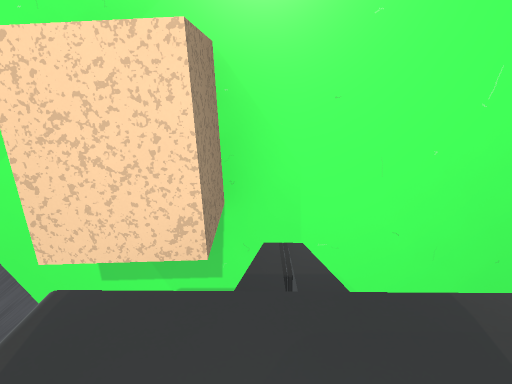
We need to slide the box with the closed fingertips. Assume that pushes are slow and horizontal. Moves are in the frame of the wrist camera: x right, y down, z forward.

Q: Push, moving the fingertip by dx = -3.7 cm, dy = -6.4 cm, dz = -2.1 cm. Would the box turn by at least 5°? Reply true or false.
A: true

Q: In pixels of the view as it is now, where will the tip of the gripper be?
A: (190, 92)

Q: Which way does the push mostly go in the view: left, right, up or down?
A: up

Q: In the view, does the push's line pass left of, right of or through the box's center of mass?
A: Right of it
